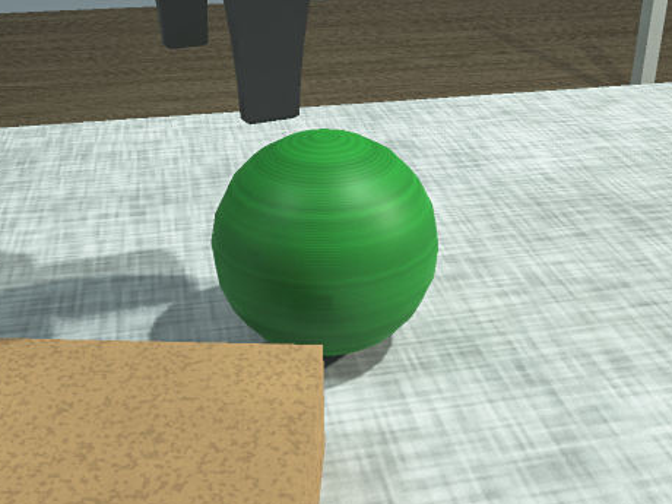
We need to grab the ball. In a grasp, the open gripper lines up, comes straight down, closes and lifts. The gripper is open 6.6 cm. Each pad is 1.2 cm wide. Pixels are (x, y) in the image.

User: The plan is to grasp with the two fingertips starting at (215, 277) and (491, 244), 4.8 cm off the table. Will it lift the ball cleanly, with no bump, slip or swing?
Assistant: No.
